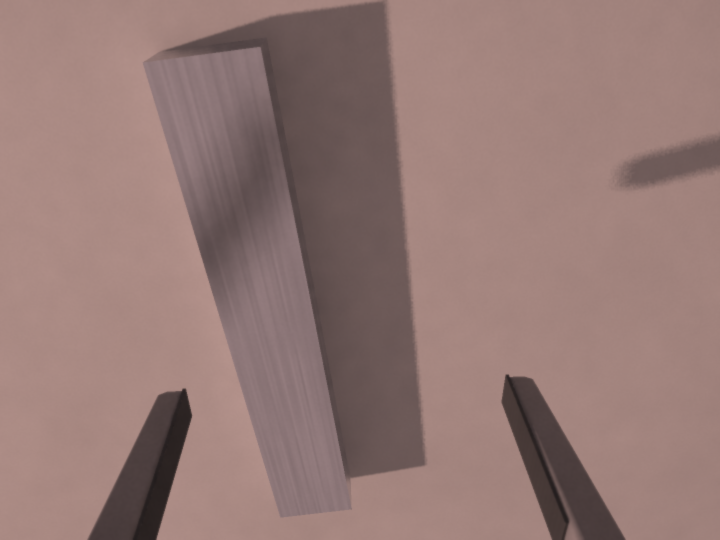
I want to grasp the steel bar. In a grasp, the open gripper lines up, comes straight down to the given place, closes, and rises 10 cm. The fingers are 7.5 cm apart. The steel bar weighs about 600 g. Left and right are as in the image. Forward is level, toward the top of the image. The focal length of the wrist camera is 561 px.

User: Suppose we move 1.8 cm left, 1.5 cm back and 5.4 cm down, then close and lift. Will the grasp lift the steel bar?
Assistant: Yes

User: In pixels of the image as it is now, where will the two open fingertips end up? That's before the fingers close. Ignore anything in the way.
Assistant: (177, 321) and (402, 312)
